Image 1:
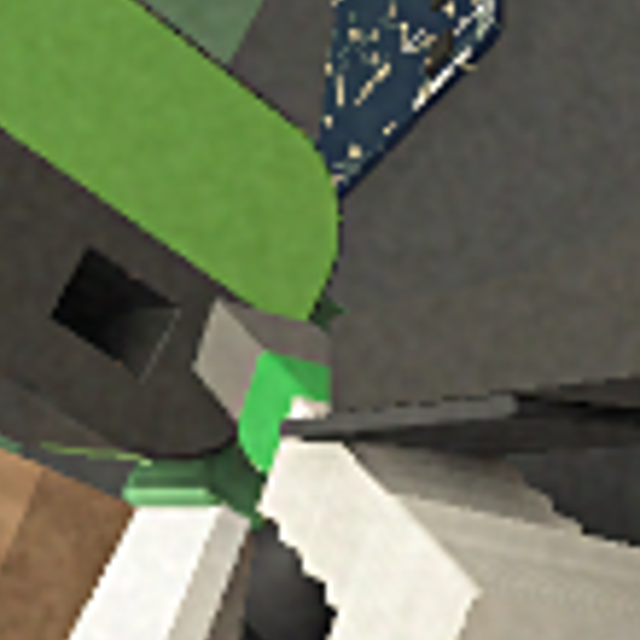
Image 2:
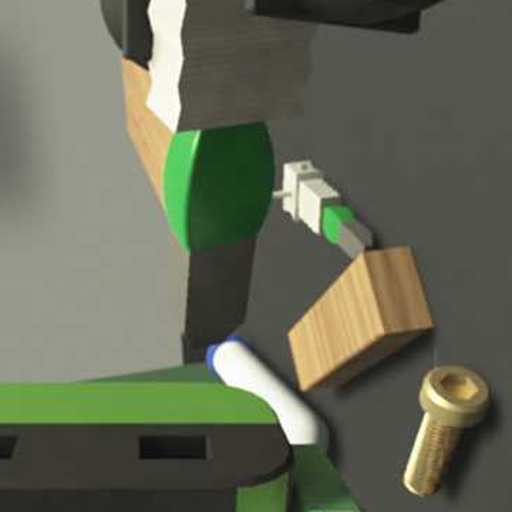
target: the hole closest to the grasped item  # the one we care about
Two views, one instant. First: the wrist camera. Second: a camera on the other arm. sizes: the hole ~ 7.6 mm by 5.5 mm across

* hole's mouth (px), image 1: (116, 312)
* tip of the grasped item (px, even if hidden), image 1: (239, 329)
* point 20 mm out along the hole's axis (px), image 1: (262, 307)
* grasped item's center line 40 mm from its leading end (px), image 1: (487, 596)
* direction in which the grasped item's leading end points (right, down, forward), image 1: [-0.38, -0.43, 0.82]
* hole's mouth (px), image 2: (174, 446)
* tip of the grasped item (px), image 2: (203, 340)
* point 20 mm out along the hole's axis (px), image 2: (178, 269)
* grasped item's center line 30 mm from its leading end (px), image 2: (230, 47)
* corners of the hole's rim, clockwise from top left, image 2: (139, 435), (206, 435), (211, 458), (140, 458)
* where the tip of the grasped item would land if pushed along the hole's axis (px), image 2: (200, 445)
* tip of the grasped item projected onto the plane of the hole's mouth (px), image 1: (152, 330)
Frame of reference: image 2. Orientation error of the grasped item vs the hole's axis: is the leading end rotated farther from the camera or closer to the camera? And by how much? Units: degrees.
farther, 21 deg
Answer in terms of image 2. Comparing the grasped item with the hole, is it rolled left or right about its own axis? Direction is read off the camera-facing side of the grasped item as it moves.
right
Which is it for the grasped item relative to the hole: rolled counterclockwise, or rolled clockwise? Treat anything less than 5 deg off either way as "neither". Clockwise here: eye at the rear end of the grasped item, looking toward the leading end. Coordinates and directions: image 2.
counterclockwise
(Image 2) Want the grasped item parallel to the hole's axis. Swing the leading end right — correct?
yes
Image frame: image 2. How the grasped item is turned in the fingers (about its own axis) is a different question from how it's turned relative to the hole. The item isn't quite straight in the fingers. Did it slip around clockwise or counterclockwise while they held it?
It slipped around clockwise, 9 degrees.
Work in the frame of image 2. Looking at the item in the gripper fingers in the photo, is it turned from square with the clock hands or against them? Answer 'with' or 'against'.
with
